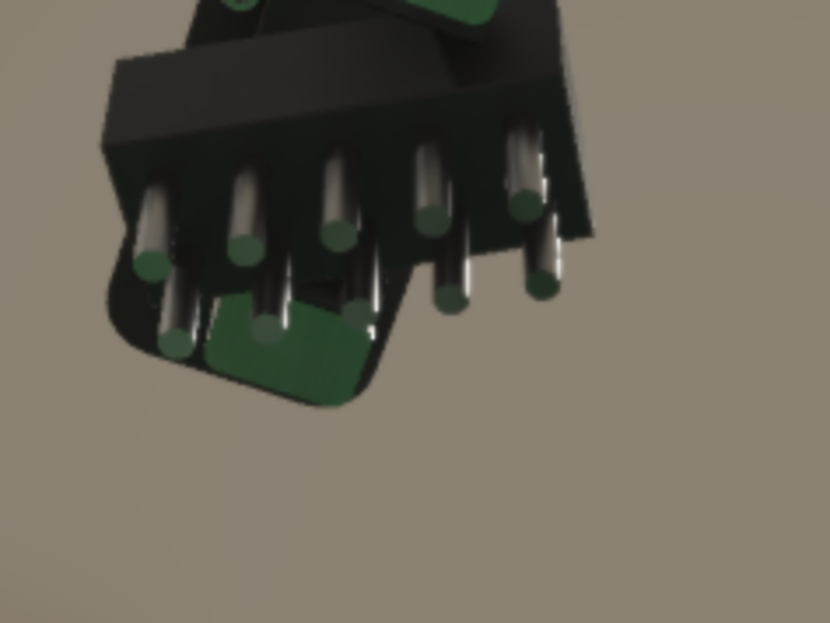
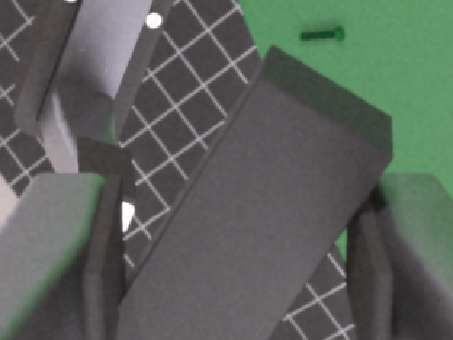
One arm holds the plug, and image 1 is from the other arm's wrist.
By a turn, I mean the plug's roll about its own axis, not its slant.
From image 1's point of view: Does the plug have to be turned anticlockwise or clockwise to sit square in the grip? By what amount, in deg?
30° clockwise
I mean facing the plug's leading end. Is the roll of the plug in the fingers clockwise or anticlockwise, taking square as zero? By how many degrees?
30° anticlockwise
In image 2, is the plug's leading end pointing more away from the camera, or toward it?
Away
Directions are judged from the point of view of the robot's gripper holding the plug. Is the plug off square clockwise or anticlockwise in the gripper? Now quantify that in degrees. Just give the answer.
30° clockwise
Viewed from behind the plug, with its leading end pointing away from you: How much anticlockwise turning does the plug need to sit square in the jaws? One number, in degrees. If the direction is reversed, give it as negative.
30
